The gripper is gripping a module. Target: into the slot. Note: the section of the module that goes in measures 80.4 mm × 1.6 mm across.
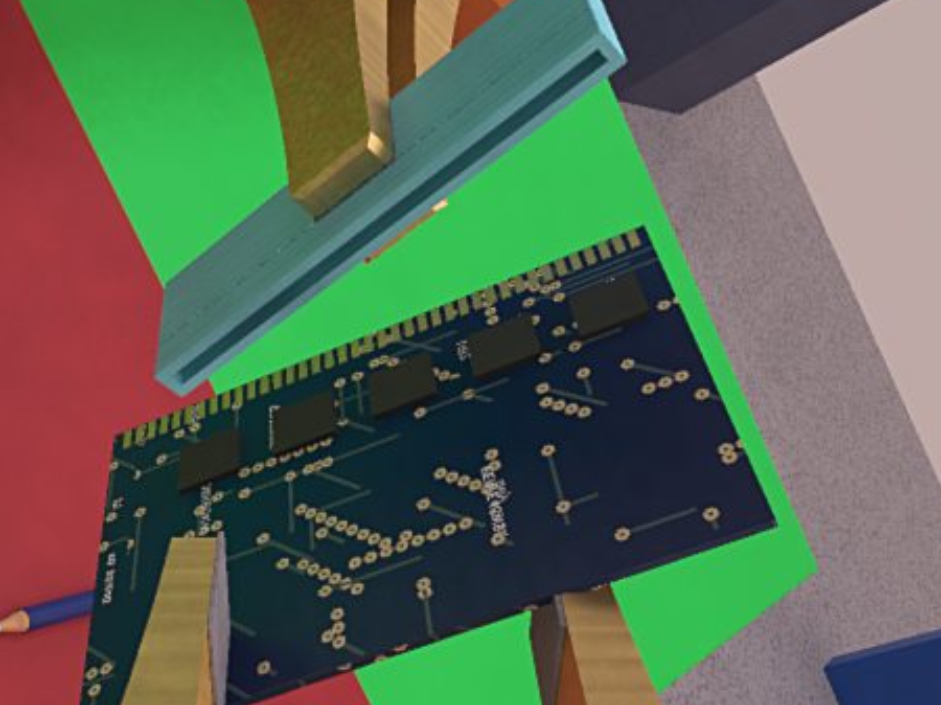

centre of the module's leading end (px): [368, 338]
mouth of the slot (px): [369, 233]
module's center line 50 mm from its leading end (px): [401, 618]
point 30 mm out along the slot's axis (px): [381, 373]
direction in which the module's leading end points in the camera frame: [-0.06, -0.62, 0.78]
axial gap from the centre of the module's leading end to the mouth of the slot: 14 mm
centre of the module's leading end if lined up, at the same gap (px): [374, 292]
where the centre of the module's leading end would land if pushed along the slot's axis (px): [363, 279]
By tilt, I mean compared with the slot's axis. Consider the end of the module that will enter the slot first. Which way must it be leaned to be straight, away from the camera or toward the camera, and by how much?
Toward the camera, 3°
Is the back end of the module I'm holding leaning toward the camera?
Yes.
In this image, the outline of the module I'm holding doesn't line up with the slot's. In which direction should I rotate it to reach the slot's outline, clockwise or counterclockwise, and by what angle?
Counterclockwise, 18°.
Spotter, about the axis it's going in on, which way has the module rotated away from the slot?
Clockwise
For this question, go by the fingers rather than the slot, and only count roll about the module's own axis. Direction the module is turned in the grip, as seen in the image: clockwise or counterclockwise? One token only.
counterclockwise
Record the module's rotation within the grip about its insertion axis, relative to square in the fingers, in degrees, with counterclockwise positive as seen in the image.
+25°
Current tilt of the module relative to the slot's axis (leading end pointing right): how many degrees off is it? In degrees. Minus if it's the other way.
-1
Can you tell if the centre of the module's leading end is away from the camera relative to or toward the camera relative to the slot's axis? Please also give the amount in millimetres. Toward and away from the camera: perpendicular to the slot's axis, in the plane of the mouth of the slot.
away, 8 mm
